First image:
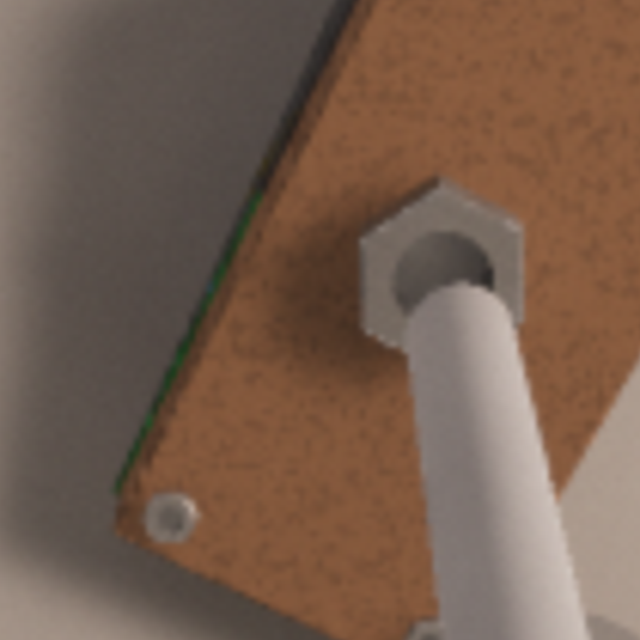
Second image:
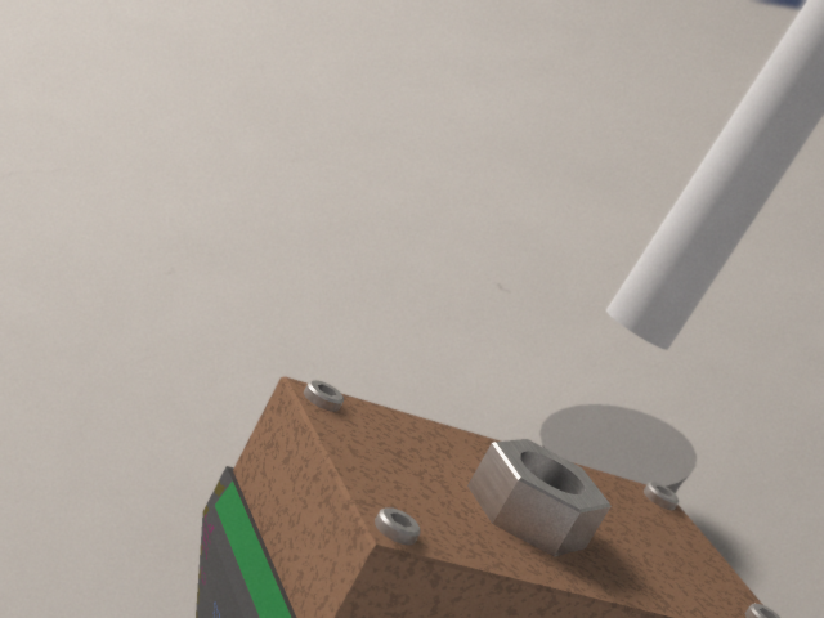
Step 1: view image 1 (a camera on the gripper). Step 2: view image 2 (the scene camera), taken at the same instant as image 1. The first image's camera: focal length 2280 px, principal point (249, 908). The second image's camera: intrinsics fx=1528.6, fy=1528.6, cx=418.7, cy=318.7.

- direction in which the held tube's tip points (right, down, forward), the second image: [-0.51, 0.83, 0.21]
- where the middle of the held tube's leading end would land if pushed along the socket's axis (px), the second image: (552, 472)
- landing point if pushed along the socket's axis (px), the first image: (443, 282)

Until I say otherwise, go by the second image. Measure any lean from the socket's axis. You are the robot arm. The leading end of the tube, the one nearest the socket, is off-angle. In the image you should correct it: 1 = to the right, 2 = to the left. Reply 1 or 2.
1

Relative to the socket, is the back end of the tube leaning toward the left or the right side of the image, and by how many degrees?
Toward the right side, 3 degrees
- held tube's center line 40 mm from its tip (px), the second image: (787, 100)
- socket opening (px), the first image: (443, 282)

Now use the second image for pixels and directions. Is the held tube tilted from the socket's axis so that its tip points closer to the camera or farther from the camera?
closer

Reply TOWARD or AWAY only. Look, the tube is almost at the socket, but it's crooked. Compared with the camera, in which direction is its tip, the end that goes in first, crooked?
TOWARD
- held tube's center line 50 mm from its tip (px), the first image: (494, 532)
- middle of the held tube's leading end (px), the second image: (637, 329)
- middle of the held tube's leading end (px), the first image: (459, 336)
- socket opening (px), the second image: (552, 472)
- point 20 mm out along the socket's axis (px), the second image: (616, 365)
